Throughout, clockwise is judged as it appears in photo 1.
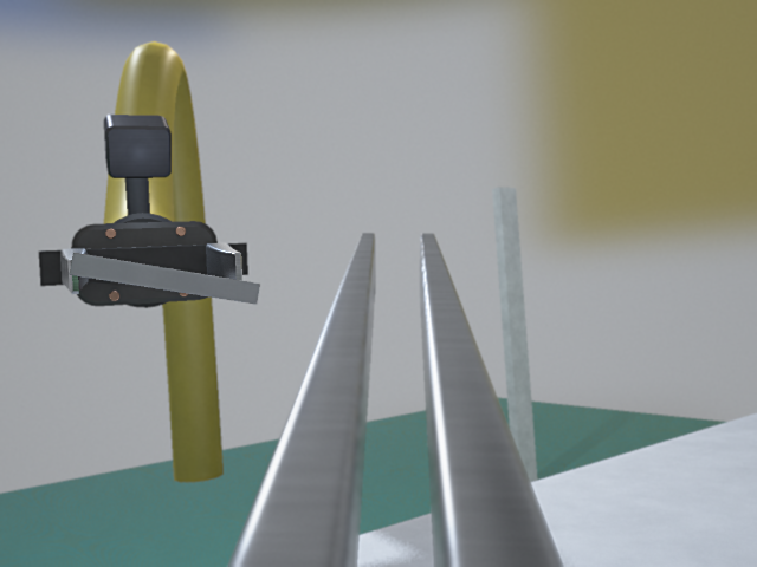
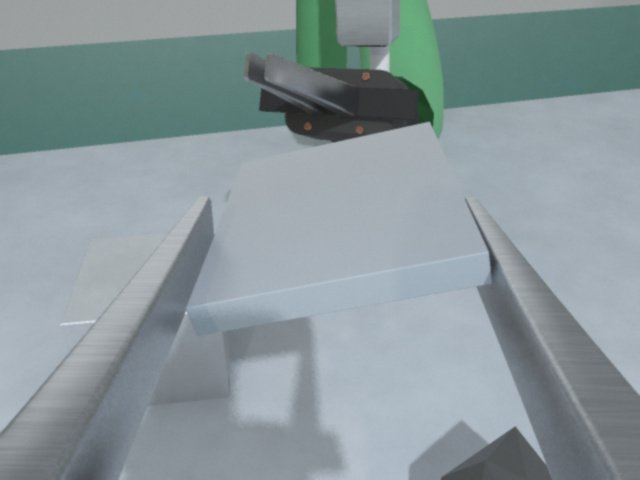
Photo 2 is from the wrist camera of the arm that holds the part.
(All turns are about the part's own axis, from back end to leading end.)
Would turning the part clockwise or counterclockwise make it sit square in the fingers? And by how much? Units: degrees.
Counterclockwise, 13°
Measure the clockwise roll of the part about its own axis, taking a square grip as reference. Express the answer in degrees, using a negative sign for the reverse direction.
13
